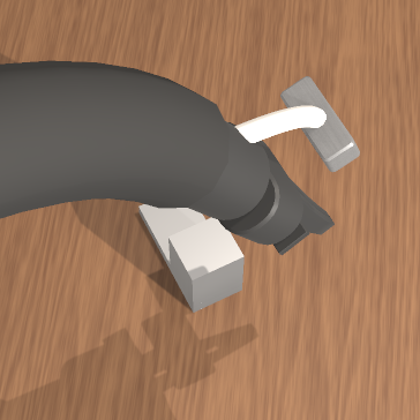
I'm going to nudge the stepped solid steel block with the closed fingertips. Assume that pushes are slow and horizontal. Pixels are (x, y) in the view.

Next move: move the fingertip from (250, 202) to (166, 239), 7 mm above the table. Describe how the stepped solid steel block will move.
It slides, and turns counterclockwise by about 45° (seen from above).
